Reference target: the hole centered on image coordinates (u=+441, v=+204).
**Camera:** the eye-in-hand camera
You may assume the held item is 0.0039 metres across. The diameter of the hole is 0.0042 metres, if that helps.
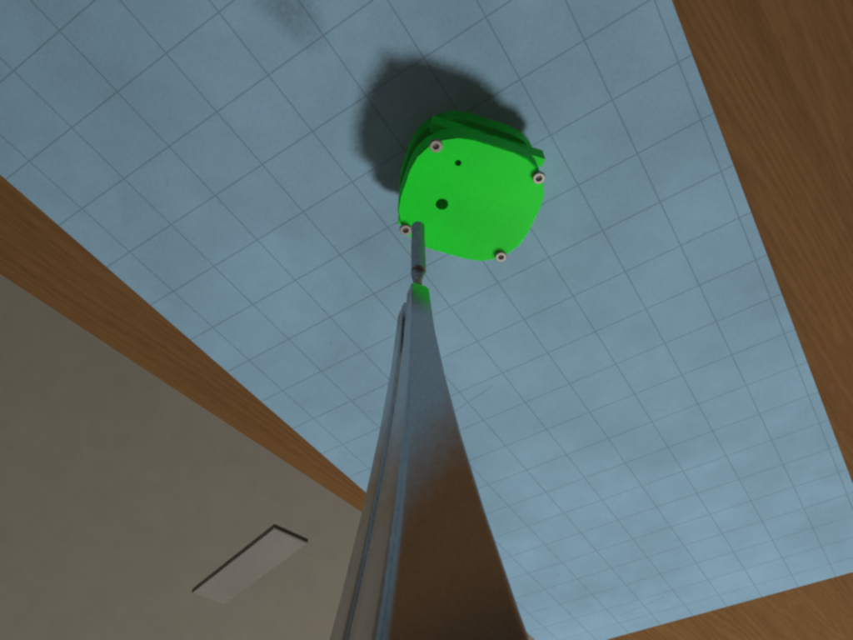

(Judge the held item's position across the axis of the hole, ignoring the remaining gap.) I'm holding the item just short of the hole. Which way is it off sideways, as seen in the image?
Left.
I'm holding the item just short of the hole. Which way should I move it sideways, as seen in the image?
Right.
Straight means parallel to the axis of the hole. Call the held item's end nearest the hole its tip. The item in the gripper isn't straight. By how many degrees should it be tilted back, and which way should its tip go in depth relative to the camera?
3°, tip toward the camera
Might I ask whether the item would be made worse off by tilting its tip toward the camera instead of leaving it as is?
No
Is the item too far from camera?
No
